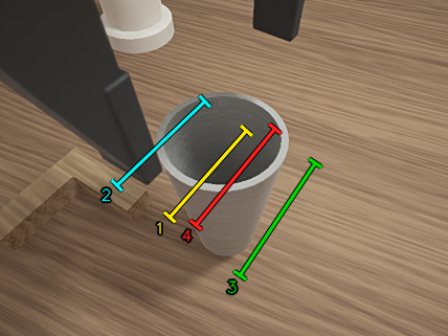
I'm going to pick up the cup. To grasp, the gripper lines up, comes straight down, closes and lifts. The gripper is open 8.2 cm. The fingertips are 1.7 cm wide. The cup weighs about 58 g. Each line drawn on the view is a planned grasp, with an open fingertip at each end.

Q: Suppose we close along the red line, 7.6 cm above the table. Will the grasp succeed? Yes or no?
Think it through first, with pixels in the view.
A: Open fingertips: [195, 225] and [274, 128]
Way in: clear.
The fingers overlap it by 2.9 cm from their tips.
Width at the pads: 6.2 cm
Once gripped, the pads press on it head-on.
Weight: about 58 g
Center of mass: [225, 195], 0.7 cm horizontally from the middle of where it's gripped
The pads can hold that.
Answer: Yes
